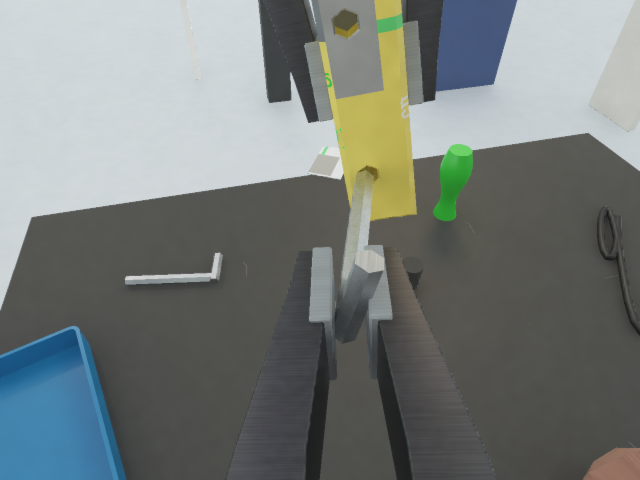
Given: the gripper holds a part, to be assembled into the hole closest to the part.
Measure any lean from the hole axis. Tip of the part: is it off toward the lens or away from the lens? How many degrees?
Toward the lens, 2°

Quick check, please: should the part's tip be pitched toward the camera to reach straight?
No

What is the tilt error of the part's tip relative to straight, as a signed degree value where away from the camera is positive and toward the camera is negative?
-2°

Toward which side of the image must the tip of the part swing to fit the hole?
Left

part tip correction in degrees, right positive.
-7

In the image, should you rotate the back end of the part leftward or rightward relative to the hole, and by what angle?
Rightward, 7°

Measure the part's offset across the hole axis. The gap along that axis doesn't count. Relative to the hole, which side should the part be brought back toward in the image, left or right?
Right

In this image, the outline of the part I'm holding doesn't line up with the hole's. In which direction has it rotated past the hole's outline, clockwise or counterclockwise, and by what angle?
Clockwise, 22°.
